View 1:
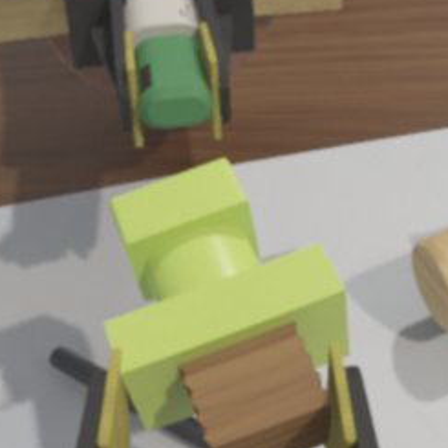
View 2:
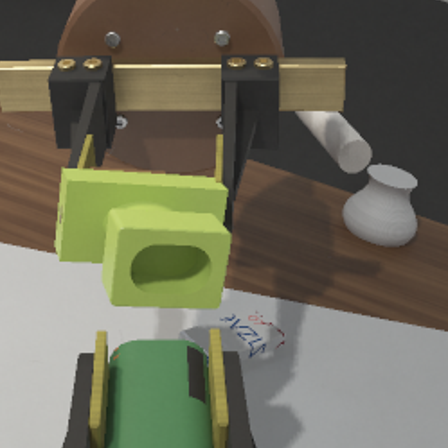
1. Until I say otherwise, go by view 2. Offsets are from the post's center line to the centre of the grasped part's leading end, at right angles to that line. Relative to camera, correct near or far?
Near
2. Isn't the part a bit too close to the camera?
No
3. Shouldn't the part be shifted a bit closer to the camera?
Yes
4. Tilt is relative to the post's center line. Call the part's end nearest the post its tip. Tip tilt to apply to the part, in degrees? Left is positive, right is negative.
+12°
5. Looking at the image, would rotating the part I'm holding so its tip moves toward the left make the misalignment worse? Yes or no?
No
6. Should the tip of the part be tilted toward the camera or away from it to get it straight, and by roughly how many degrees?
Away from the camera, 11°
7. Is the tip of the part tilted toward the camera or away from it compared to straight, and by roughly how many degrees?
Toward the camera, 11°
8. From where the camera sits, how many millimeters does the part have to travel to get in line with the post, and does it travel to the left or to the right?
3 mm, to the left
